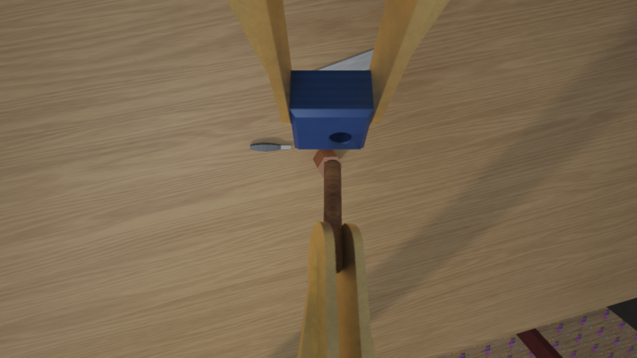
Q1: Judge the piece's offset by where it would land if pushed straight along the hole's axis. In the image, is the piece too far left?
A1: Yes
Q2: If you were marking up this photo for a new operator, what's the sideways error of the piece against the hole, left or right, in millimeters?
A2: Left, 3.3 mm
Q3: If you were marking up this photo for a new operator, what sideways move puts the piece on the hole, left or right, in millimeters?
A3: Right, 3.3 mm
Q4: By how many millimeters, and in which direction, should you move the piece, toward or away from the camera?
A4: 1.4 mm away from the camera
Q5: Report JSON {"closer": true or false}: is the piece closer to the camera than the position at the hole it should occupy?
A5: {"closer": true}
